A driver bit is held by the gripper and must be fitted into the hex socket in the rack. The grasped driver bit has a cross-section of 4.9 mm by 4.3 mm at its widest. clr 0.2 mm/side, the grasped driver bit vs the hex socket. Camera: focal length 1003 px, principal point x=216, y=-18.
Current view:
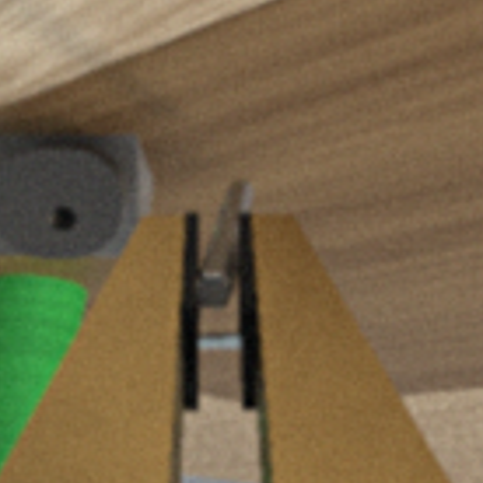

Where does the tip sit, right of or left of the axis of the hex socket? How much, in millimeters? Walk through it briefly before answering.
Tip at x=240, y=191, hex socket at x=63, y=219
Gap along the axis ≈ 1.1 mm
Pushed straight in, it lands at x=241, y=189
Its miss has a component of 178.0 px right
Scale that way ≈ 5.42 px/mm
Offset = 178.0 / 5.42 = 32.8 mm
Final answer: right, 32.8 mm
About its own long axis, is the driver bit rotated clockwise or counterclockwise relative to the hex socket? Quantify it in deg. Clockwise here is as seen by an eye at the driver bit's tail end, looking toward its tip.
Hard to tell from this view: somewhere between 11 degrees clockwise and 20 degrees counterclockwise. I'd look again from closer, or from another side.
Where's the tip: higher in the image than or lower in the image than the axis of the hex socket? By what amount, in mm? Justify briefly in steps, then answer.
Tip at x=240, y=191, hex socket at x=63, y=219
Gap along the axis ≈ 1.1 mm
Pushed straight in, it lands at x=241, y=189
Its miss has a component of 32.4 px up in the image
Scale that way ≈ 5.47 px/mm
Offset = 32.4 / 5.47 = 5.9 mm
Final answer: higher, 5.9 mm
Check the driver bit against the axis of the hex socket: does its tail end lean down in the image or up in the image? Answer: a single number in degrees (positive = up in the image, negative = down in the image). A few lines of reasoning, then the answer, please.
Tip at x=240, y=191
50 mm back along its center line: x=219, y=267
If it were straight, that would be at x=219, y=267
The difference has a component of 0.0 px down in the image
At about 7.65 px/mm, that's 0.0 / 7.65 = 0.0 mm
Its tail end leans asin(0.0 / 50) = 0° that way
Final answer: 0
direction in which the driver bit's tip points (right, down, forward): [0.08, 0.01, 1.00]
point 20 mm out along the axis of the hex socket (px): x=34, y=247
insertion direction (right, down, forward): [0.08, 0.01, 1.00]
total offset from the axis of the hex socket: 33.3 mm
